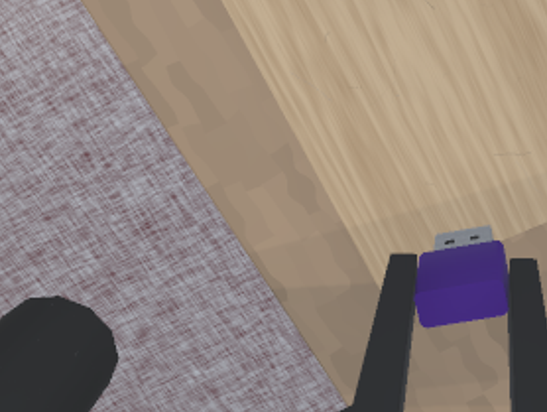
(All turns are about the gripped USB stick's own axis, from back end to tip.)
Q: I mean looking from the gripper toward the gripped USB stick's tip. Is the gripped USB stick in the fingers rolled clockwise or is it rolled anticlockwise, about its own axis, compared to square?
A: anticlockwise

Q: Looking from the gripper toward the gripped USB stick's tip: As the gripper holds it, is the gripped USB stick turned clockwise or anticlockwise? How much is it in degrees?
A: 13° anticlockwise

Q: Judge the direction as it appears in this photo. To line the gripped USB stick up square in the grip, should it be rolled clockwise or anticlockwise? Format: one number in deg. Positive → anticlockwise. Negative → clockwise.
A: -13
